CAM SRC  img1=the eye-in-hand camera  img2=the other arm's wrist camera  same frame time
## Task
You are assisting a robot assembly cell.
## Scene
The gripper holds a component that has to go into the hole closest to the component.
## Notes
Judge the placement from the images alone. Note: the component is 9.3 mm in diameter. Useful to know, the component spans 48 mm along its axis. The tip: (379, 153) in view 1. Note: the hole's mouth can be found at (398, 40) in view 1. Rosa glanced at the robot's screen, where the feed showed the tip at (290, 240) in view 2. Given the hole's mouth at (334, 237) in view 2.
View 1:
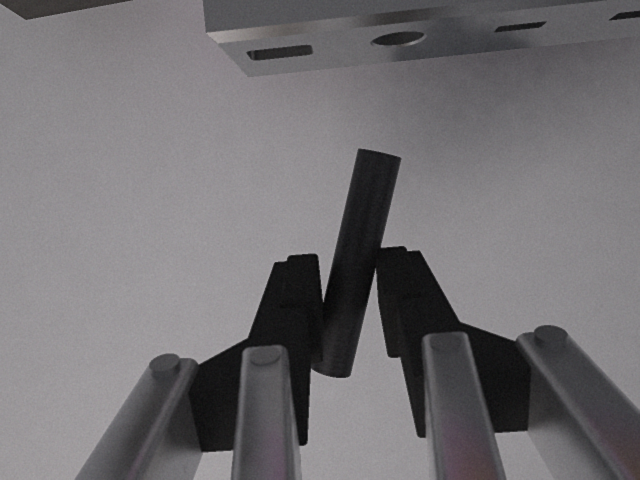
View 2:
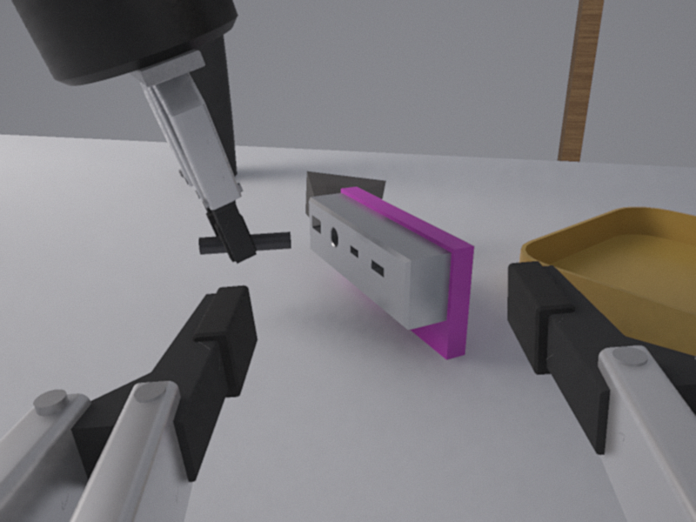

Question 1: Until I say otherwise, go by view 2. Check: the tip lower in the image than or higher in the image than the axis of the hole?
Higher

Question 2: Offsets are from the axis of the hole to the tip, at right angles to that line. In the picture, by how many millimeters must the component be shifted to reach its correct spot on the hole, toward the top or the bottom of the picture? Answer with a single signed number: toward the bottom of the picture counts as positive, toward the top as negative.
+2.1 mm

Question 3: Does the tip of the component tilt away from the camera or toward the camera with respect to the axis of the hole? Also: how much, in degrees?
Toward, 17 degrees

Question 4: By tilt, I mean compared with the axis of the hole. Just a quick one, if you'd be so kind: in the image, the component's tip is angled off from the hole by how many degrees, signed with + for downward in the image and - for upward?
+5°

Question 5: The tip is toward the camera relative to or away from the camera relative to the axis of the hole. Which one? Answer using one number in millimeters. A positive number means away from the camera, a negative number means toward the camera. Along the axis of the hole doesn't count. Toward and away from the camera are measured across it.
5.2
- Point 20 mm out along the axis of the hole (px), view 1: (405, 138)
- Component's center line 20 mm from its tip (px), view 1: (358, 246)
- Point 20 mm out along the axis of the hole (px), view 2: (299, 242)
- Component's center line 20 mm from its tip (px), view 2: (253, 242)
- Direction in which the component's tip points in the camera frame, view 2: [0.99, -0.07, 0.13]
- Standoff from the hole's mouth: 22.7 mm
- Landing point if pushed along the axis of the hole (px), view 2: (329, 234)
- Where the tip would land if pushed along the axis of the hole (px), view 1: (371, 43)
